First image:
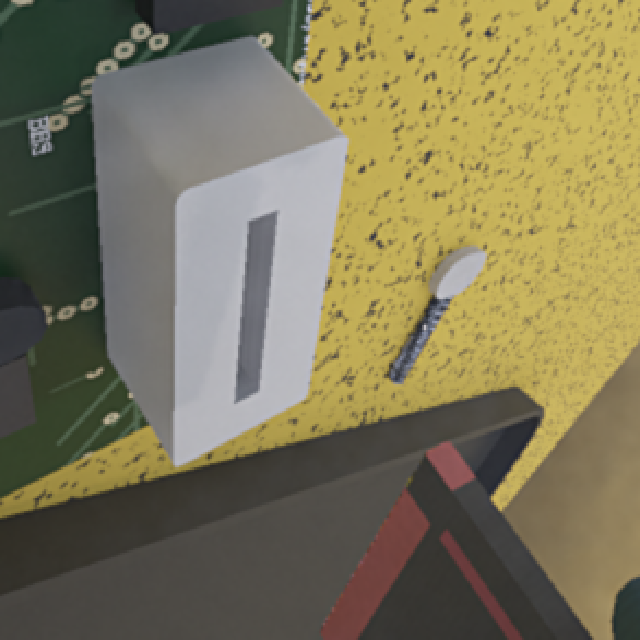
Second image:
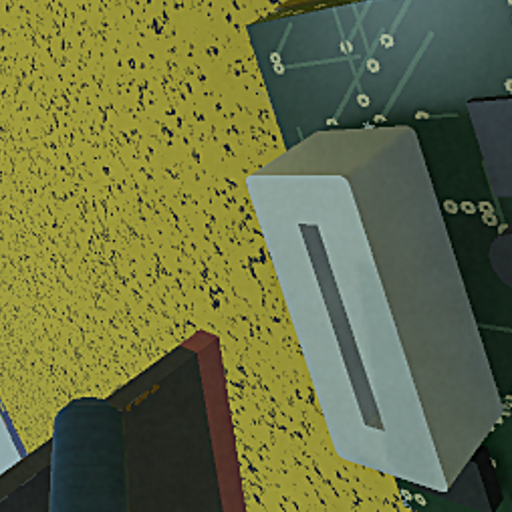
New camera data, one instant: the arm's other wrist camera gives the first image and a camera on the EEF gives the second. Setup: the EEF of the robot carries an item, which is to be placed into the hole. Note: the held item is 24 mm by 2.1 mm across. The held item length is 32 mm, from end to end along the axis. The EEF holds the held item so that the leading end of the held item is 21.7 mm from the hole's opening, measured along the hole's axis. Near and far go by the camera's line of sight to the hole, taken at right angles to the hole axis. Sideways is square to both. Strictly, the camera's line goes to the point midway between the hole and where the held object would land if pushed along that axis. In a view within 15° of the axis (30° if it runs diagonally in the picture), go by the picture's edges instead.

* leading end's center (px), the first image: [378, 542]
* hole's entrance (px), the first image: [254, 315]
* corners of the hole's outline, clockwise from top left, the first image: [248, 221], [278, 209], [259, 391], [233, 404]
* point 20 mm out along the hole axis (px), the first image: [391, 503]
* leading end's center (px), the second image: [230, 450]
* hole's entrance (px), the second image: [341, 327]
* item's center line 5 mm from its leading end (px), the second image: [193, 483]
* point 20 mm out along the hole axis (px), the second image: [226, 437]
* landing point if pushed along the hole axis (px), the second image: [357, 326]
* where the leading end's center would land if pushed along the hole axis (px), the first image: [229, 330]

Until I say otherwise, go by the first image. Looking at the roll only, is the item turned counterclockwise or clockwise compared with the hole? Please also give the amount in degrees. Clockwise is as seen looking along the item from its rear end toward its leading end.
10.5 degrees clockwise

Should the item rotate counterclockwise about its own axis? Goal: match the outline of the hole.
yes

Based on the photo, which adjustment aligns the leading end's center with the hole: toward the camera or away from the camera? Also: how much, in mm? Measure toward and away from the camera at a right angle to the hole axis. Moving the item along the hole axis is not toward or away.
0.4 mm away

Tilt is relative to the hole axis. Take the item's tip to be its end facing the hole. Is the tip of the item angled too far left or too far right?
Too far right

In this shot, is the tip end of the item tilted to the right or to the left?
It's tilted to the right.
